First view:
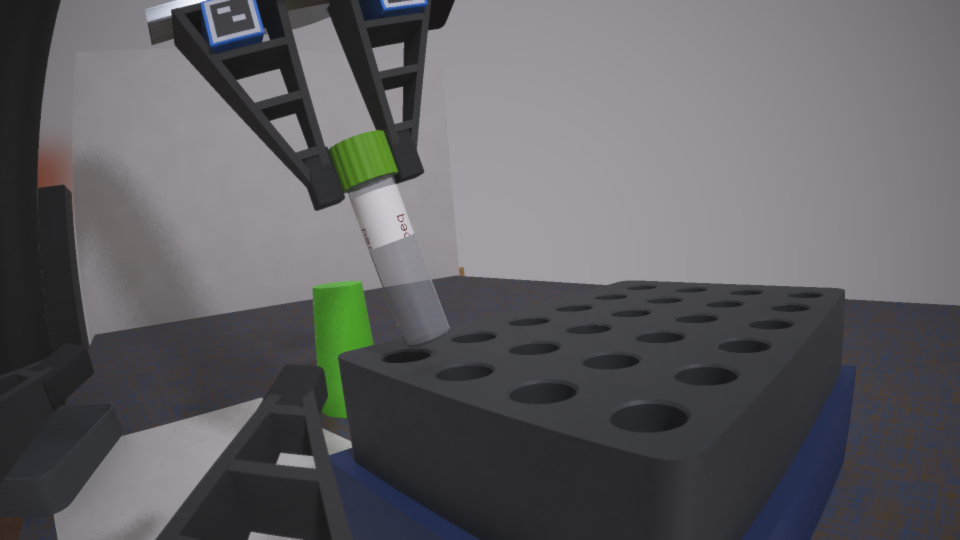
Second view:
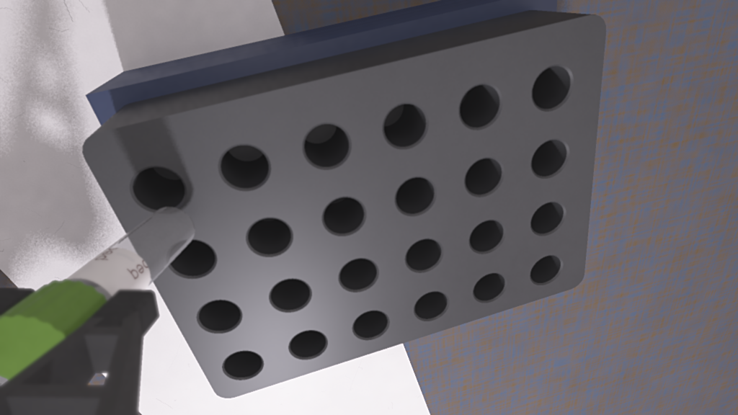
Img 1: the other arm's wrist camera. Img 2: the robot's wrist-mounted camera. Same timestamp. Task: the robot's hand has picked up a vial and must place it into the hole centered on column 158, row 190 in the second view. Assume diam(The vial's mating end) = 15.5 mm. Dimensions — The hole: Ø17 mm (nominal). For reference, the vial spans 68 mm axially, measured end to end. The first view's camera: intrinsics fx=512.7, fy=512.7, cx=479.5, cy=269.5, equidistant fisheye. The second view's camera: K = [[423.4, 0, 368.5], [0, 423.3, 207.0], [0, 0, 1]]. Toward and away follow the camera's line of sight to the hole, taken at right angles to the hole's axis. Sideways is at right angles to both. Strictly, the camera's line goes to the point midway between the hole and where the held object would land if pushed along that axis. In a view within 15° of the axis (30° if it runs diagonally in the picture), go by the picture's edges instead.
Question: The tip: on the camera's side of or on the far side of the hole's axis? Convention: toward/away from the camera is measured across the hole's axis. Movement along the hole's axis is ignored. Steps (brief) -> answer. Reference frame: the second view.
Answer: The second view: tip at [174, 226], hole at [158, 190]
The first view: tip at [428, 338], hole at [405, 355]
Let g be the gap along the axis, d the offset away from the second view's camera, and s the offset to the right in the second view
s ≈ 9.0 mm
In the second view it looks 9.8 mm out along the axis: 0.45 g + 0.89 d - 0.05 s = 9.8
In the first view it looks 4.7 mm out along the axis: 0.97 g - 0.25 d - 0.03 s = 4.7
Solving: g = 7.2 mm, d = 7.9 mm
Answer: far side
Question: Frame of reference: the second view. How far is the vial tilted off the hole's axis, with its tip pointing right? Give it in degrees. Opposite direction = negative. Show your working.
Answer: Tip at [174, 226]
50 mm back along its center line: [84, 306]
If it were straight, that would be at [141, 321]
The difference has a component of 59.1 px left
At about 4.49 px/mm, that's 59.1 / 4.49 = 13.2 mm
Its rear end leans asin(13.2 / 50) = 15° that way, so its tip points right
Answer: 15
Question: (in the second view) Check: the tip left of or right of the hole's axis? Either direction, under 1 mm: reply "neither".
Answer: right
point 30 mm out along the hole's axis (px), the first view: [396, 268]
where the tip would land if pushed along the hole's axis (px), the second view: [177, 216]
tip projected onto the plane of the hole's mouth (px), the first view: [430, 359]
